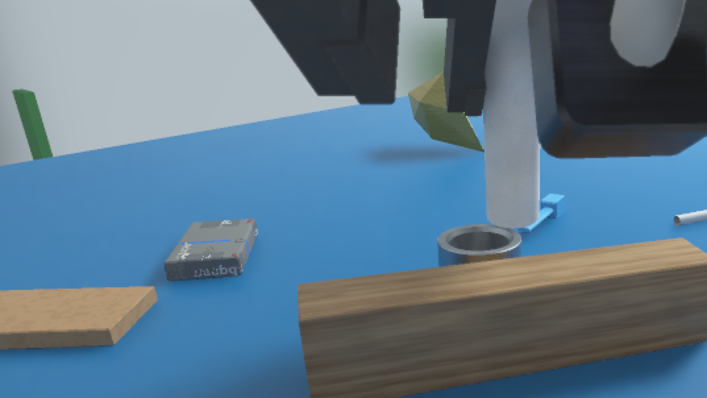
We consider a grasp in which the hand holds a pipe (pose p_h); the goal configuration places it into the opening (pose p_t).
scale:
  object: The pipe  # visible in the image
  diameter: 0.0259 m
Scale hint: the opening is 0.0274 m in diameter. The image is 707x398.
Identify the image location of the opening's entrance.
(479, 238)
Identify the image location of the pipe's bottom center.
(513, 215)
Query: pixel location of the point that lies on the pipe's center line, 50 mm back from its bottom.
(511, 117)
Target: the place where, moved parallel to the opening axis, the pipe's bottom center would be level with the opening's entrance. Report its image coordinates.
(513, 219)
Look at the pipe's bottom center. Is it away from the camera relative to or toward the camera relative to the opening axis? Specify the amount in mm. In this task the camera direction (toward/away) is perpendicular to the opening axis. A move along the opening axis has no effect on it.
away, 24.9 mm
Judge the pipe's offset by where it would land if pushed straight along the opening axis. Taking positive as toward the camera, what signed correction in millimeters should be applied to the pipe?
+24.9 mm
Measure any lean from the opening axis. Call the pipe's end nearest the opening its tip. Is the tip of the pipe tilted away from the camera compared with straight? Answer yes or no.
yes
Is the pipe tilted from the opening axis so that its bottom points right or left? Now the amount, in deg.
right, 1°
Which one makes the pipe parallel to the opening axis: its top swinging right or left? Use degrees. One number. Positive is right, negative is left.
1
